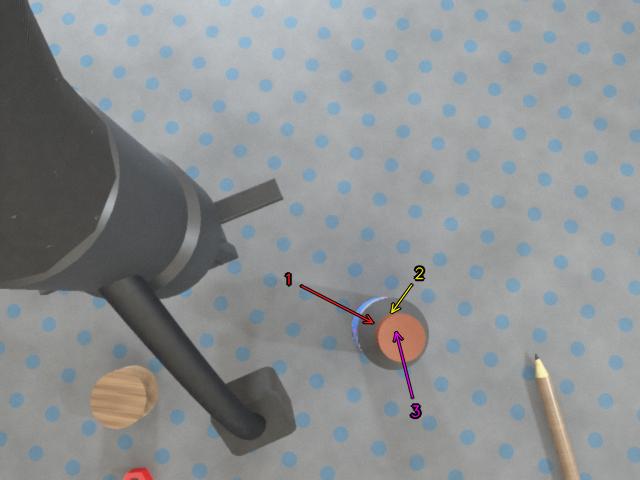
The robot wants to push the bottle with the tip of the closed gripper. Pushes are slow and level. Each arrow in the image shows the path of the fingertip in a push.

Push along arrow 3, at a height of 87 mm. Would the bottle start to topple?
Yes.

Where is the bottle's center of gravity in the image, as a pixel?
(387, 330)
